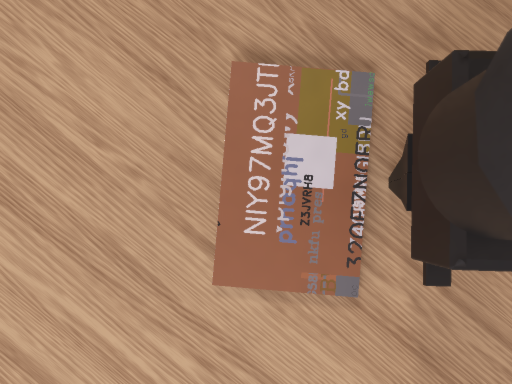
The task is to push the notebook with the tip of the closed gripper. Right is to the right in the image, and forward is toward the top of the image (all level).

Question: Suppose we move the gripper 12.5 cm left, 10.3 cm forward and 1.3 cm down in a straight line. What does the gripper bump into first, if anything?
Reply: The notebook
